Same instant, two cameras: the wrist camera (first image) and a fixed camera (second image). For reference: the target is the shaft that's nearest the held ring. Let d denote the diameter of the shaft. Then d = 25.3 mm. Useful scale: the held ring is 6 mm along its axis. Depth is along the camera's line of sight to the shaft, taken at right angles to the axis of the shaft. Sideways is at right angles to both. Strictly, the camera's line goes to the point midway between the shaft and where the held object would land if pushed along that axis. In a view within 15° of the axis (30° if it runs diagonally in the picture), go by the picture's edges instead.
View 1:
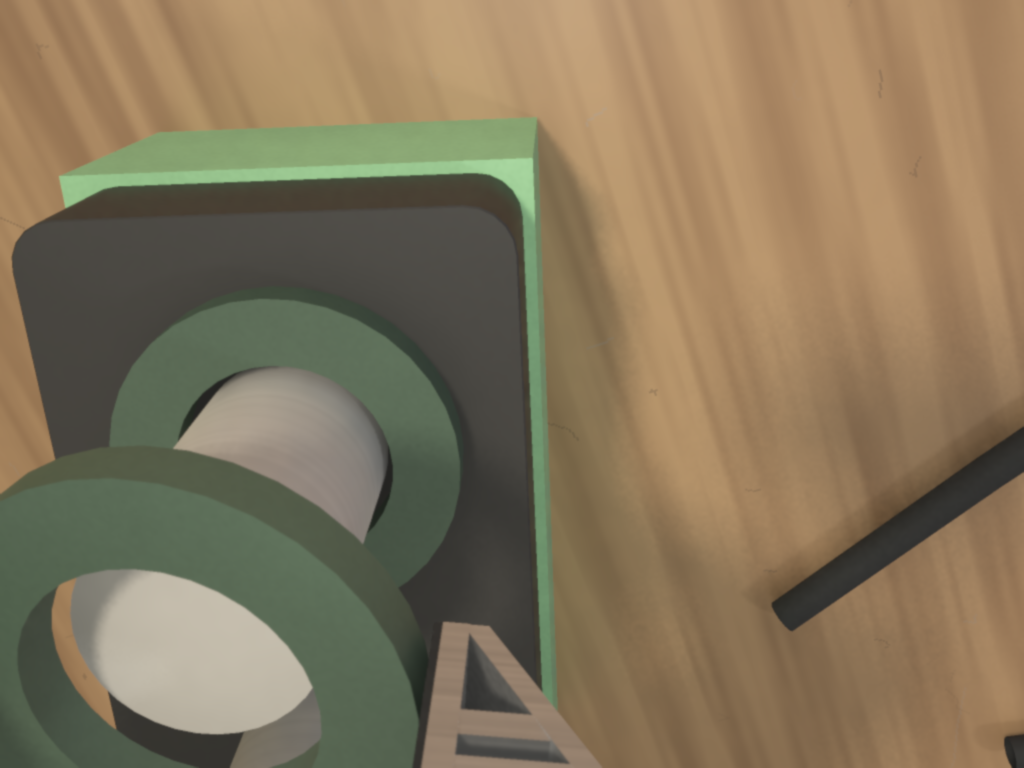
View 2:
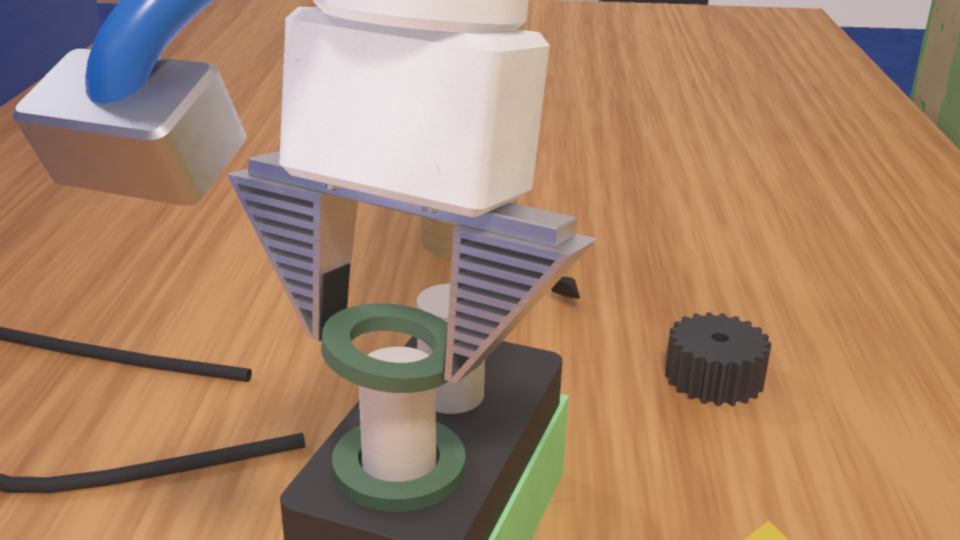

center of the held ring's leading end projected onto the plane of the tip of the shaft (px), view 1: (212,624)
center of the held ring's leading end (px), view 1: (194,658)

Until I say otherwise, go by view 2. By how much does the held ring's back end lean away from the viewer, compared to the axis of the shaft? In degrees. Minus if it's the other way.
0

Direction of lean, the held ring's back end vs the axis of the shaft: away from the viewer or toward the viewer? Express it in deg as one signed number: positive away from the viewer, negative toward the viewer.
0

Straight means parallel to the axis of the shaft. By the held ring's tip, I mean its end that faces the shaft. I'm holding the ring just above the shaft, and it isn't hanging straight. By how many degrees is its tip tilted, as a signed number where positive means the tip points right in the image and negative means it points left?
-8°

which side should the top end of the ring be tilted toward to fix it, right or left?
left
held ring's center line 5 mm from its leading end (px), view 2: (393,340)
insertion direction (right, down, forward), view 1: [0.04, -0.37, 0.93]
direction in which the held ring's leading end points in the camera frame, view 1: [0.16, -0.43, 0.89]
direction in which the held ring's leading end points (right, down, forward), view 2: [-0.16, 0.88, 0.45]
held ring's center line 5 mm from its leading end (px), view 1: (170,695)
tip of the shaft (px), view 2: (396,367)
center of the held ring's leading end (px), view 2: (391,353)
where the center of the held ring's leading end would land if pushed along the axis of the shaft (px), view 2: (391,367)
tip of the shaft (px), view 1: (198,630)
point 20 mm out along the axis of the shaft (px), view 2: (395,314)
